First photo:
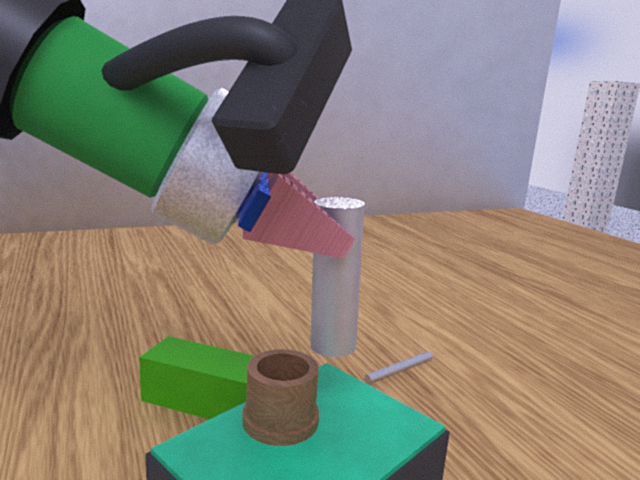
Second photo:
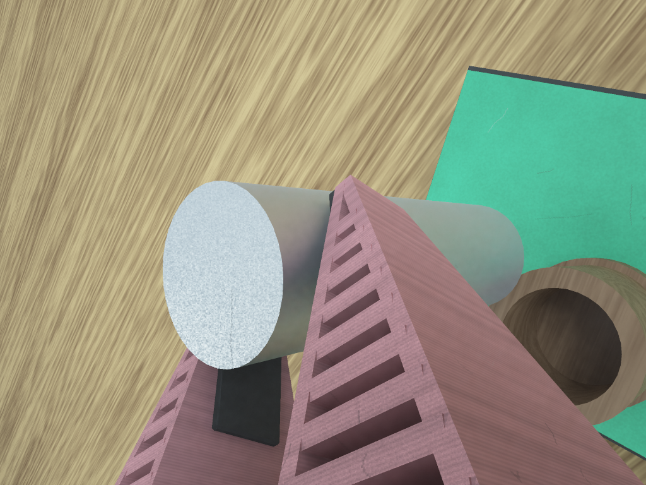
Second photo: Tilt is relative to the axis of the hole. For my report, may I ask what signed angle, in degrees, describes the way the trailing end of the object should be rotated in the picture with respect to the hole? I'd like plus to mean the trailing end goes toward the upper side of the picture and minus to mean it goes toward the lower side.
+2°
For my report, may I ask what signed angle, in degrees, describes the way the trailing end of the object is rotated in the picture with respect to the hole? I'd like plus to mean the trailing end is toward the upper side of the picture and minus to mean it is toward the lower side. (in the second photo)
-2°
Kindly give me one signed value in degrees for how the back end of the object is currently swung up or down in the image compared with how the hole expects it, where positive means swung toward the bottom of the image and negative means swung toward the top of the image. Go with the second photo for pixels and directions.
+2°
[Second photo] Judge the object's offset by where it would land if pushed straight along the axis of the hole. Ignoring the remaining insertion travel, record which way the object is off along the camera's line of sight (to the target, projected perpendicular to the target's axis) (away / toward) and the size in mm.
Away, 11.1 mm
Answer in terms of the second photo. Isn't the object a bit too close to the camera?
No
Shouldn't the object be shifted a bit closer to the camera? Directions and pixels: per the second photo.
Yes
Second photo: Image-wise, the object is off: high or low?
High
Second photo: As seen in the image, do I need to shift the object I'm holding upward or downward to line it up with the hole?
downward
